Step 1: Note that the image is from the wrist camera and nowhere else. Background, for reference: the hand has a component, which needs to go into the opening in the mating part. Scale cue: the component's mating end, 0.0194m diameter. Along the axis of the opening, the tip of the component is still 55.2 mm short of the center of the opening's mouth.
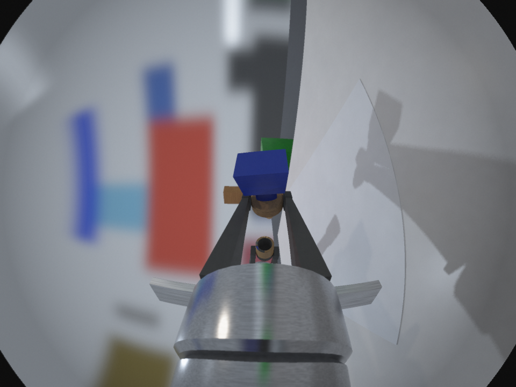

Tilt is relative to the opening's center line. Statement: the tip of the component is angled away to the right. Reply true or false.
true
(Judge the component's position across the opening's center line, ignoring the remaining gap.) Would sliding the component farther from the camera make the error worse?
Yes
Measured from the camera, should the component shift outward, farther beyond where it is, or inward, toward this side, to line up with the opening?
Inward
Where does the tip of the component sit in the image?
(269, 215)
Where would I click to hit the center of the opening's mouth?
(264, 244)
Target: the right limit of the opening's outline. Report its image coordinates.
(271, 244)
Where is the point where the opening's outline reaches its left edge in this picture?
(257, 243)
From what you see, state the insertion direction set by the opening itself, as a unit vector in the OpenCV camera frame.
[0.04, 0.67, 0.74]
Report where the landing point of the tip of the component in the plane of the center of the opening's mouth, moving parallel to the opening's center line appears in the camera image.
(268, 239)
